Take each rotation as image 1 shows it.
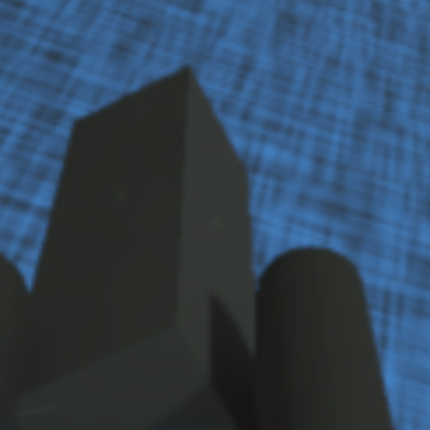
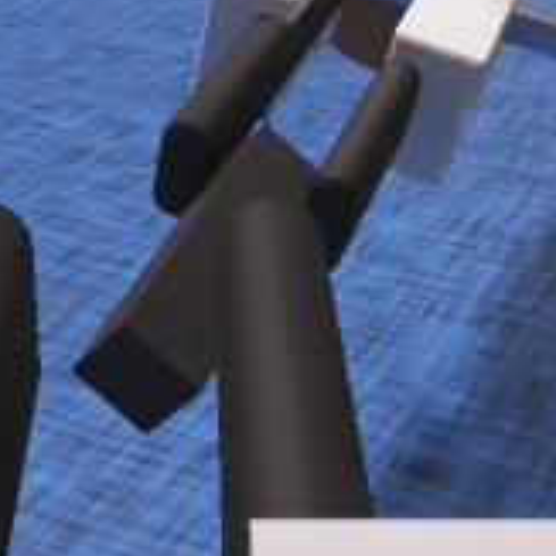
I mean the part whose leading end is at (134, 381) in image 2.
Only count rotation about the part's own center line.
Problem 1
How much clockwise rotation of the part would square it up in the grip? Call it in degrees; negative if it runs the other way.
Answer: 27
